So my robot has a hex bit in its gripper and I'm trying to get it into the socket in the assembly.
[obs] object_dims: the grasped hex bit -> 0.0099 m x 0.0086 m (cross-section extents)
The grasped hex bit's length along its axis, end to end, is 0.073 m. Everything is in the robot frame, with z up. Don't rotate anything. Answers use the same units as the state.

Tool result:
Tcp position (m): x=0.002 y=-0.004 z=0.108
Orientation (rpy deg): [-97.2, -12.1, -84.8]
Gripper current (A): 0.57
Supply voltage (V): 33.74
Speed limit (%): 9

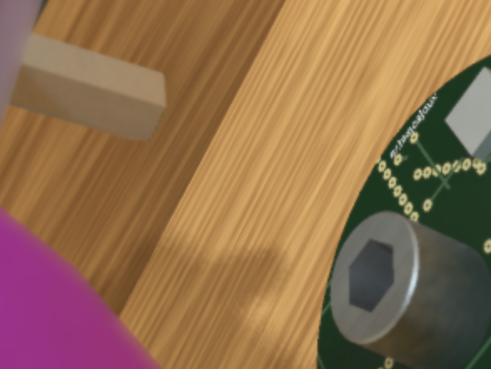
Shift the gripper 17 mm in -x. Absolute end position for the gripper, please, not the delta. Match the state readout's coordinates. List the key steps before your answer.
Now at x=0.002 y=-0.004 z=0.108
Move by x=-0.017 y=0.000 z=0.000
x: 0.002 - 0.017 = -0.015
y: -0.004 + 0.000 = -0.004
z: 0.108 + 0.000 = 0.108
Answer: x=-0.015 y=-0.004 z=0.108
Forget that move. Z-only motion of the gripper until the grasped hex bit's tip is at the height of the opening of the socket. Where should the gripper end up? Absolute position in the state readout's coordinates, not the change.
x=0.002 y=-0.004 z=0.067
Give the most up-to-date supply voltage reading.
33.74 V
